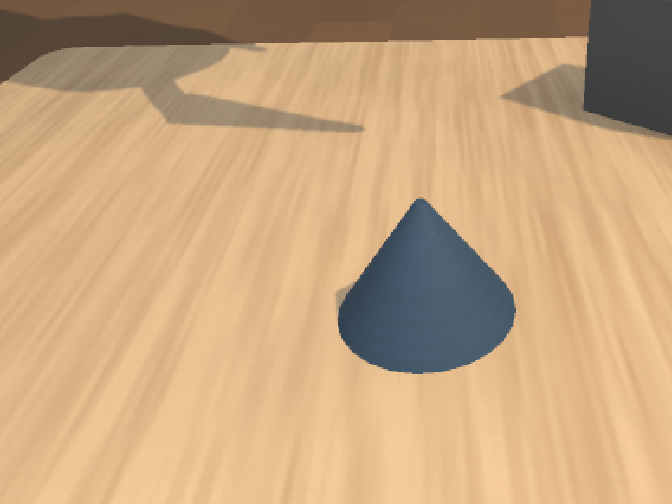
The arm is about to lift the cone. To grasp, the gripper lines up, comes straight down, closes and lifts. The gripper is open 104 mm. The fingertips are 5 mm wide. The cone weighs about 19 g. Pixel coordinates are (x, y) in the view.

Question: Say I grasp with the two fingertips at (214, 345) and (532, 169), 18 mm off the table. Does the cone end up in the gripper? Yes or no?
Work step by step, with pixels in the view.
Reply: Way in: clear.
The fingers overlap it by 9 mm from their tips.
They meet a corner or a slope.
That's too steep for friction to hold.
Answer: No
